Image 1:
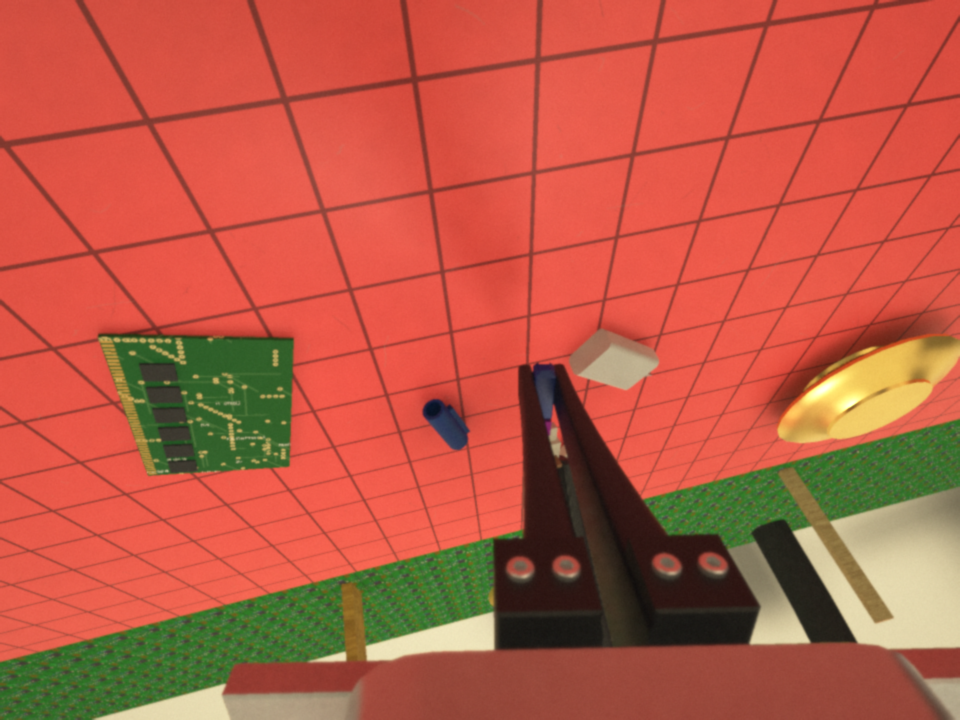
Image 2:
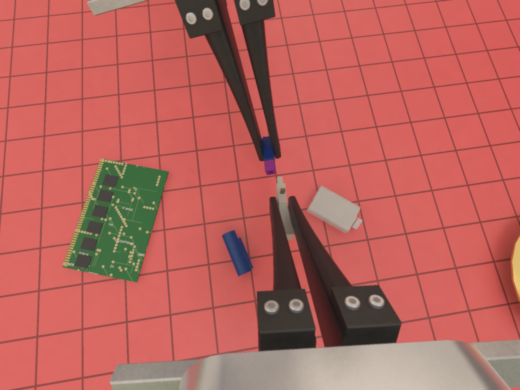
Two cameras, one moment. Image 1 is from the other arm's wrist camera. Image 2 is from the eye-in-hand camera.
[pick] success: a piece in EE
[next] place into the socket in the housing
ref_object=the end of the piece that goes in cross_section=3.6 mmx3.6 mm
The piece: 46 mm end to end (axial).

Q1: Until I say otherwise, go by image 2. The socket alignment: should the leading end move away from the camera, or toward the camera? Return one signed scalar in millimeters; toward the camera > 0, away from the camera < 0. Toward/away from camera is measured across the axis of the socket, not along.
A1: 4.2
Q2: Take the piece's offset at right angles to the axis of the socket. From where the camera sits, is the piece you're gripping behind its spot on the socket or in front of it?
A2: Behind
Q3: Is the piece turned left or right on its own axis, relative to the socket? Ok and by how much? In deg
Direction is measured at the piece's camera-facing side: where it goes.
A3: Hard to tell from this view: somewhere between 7° right and 41° right. I'd look again from closer, or from another side.
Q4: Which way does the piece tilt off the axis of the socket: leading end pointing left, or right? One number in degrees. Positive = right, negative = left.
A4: 0
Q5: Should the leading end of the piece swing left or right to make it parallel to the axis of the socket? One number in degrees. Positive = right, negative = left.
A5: 0
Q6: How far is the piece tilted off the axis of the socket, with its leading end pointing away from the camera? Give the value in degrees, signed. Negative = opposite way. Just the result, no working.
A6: 2
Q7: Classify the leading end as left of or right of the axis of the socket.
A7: right
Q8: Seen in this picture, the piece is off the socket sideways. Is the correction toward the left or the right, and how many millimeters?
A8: Toward the left, 6.0 mm
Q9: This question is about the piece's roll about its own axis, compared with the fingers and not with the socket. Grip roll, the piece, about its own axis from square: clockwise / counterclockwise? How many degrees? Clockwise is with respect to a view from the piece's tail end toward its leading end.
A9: Can't tell exactly from this view: somewhere between 20° clockwise and 14° counterclockwise. A closer look or another angle would help.
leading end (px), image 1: (551, 425)
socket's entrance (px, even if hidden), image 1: (539, 429)
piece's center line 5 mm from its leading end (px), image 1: (550, 434)
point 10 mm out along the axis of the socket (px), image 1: (538, 447)
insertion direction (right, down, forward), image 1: [-0.02, -0.79, -0.62]
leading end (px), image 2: (279, 177)
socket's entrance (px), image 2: (270, 172)
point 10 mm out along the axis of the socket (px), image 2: (271, 184)
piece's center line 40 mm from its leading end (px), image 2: (284, 228)
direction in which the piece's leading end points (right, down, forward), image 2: [-0.05, -0.88, 0.48]
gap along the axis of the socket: 2.8 mm
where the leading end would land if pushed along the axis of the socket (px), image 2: (279, 174)
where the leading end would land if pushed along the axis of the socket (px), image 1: (552, 420)
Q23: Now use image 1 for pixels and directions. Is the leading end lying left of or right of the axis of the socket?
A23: right
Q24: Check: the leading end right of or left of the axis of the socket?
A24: right
